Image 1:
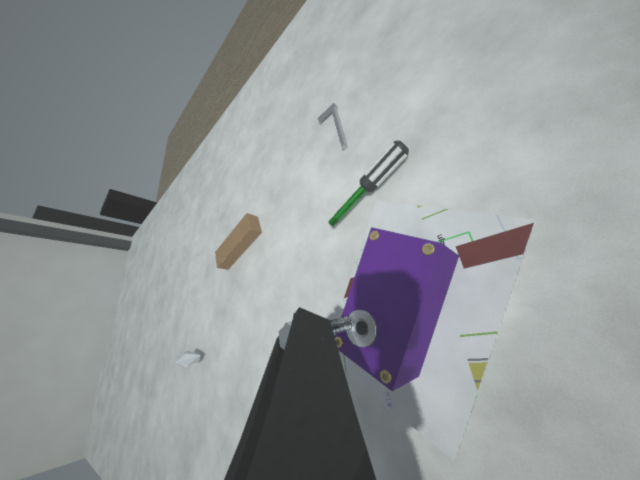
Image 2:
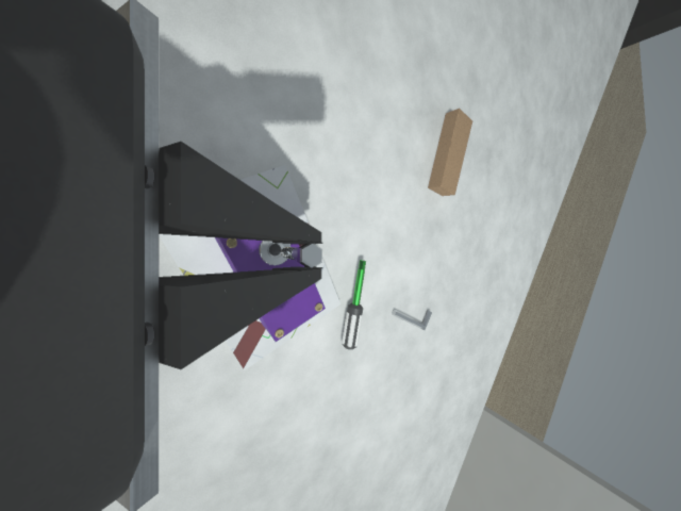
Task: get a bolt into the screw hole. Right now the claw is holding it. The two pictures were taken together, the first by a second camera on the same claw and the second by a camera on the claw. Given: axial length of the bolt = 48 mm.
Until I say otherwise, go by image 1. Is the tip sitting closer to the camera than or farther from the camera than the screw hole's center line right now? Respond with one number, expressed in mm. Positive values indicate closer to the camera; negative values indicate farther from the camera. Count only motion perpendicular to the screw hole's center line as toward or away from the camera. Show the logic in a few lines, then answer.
Image 1: tip at (347, 322), screw hole at (359, 328)
Image 2: tip at (286, 252), screw hole at (275, 249)
Let g be the gap along the axis, d the offset away from image 1's camera, and s the offset downward in image 1
s ≈ -3.6 mm
In image 1 it looks 7.1 mm out along the axis: 0.54 g + 0.84 d + 0.02 s = 7.1
In image 2 it looks -0.8 mm across the axis (down is positive): -0.97 d - 0.24 s = -0.8
Solving: g = 10.6 mm, d = 1.7 mm
So: -1.7
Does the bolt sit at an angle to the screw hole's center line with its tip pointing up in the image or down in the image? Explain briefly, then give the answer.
Tip at (347, 322)
30 mm back along its center line: (313, 331)
If it were straight, that would be at (314, 324)
The difference has a component of 6.8 px down in the image
At about 2.03 px/mm, that's 6.8 / 2.03 = 3.3 mm
Its rear end leans asin(3.3 / 30) = 6° that way, so its tip points up in the image
So: Up
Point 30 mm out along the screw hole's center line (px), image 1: (330, 330)
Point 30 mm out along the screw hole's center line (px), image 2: (291, 255)
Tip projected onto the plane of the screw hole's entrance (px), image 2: (281, 250)
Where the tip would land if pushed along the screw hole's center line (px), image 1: (357, 322)
